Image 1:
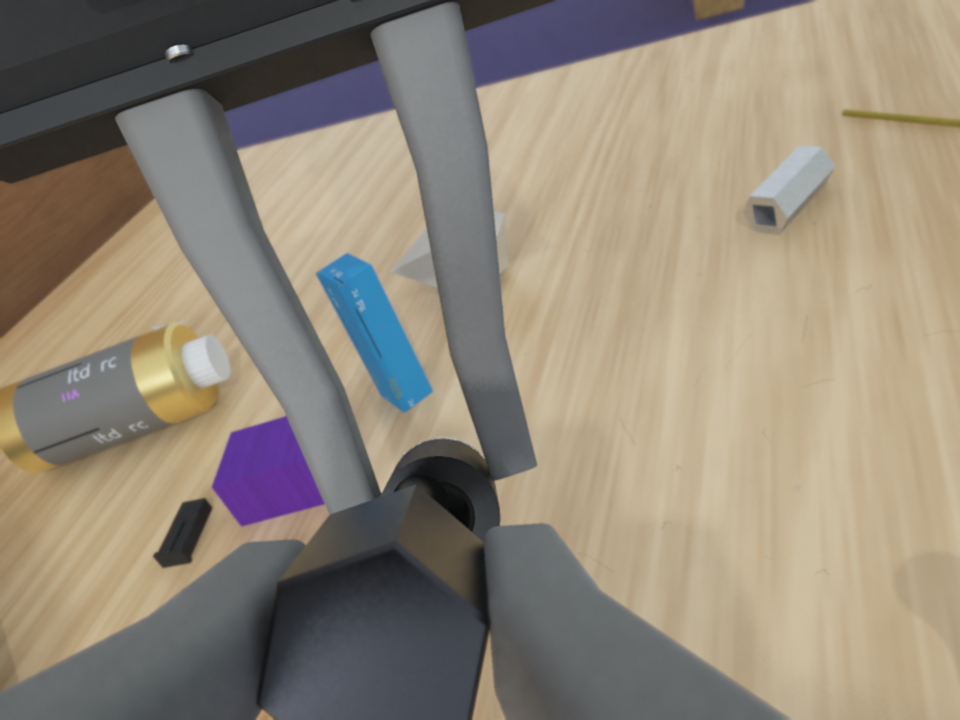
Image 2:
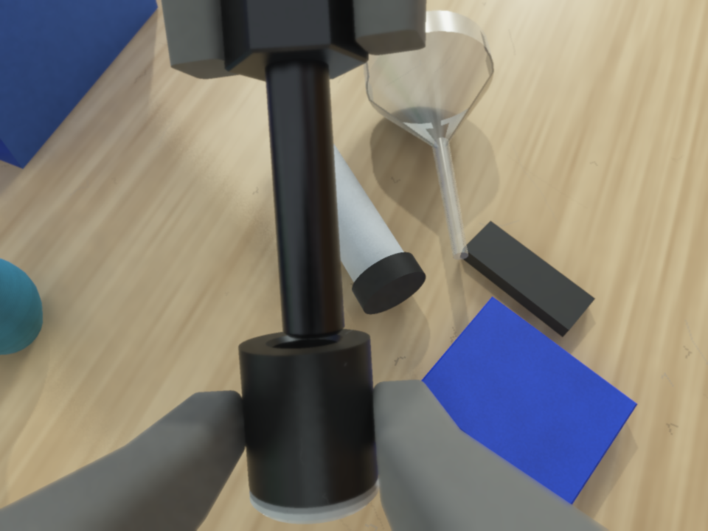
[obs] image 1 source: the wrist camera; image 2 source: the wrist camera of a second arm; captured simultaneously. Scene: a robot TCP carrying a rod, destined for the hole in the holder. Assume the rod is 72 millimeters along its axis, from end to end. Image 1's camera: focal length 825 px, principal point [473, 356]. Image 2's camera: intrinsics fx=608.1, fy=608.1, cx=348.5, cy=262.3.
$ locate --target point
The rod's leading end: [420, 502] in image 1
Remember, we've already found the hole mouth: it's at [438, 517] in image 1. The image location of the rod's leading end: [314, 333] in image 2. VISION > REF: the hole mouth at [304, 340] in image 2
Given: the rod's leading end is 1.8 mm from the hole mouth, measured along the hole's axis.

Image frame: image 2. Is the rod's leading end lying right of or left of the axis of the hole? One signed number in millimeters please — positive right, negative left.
2
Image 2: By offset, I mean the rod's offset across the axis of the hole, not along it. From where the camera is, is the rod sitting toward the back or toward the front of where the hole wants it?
front
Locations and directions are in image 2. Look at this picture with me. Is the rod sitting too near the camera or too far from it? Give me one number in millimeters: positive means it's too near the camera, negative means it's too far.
+4 mm
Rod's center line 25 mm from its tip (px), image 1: [409, 537]
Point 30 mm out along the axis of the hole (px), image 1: [431, 564]
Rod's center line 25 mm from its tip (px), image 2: [304, 180]
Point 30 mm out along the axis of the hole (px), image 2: [292, 163]
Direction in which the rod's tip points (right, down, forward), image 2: [0.06, 1.00, 0.07]
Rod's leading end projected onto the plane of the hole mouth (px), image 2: [314, 344]
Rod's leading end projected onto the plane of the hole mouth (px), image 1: [420, 500]
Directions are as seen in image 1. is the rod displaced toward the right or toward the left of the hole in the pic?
toward the left
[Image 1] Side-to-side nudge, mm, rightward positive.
3 mm
